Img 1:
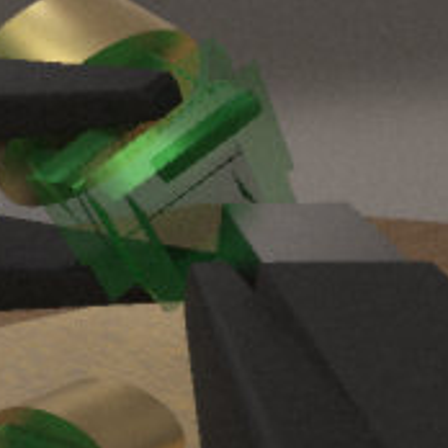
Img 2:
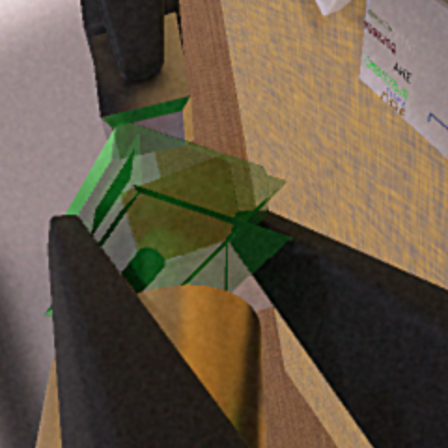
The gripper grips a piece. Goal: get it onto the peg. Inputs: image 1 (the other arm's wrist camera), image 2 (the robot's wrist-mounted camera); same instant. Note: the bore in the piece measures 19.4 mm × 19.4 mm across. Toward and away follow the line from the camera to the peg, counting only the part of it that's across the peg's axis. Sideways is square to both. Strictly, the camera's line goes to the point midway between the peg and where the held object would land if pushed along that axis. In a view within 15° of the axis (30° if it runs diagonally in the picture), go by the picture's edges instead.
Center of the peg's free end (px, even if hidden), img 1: (272, 255)
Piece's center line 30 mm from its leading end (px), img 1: (128, 146)
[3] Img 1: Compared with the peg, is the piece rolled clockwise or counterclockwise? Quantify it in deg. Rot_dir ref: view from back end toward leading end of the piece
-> Clockwise, 32°
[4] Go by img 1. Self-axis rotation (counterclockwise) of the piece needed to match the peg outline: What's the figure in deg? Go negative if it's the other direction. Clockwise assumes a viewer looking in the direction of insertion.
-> 32
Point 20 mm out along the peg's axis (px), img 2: (161, 214)
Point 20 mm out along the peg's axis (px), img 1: (240, 211)
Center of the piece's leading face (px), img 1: (209, 214)
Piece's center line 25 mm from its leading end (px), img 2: (149, 286)
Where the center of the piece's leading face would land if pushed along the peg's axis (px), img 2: (146, 123)
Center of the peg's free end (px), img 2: (149, 136)
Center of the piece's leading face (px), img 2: (157, 195)
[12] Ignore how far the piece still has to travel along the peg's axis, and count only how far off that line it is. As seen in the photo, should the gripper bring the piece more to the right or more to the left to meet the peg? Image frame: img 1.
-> It should bring it more to the right.
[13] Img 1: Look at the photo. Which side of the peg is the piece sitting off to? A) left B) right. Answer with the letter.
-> A
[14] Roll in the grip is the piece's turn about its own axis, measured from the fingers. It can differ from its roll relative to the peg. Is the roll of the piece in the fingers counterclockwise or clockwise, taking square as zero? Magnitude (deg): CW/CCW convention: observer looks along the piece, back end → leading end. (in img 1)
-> Clockwise, 13°
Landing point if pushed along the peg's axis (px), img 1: (234, 254)
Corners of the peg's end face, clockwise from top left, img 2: (111, 127), (182, 110), (185, 145), (120, 159)
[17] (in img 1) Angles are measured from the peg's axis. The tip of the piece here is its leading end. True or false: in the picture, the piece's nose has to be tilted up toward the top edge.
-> True
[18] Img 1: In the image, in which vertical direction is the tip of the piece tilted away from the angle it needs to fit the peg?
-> Down
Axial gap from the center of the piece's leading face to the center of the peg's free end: 18.0 mm
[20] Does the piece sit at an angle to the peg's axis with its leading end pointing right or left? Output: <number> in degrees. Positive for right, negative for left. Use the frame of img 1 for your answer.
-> 21
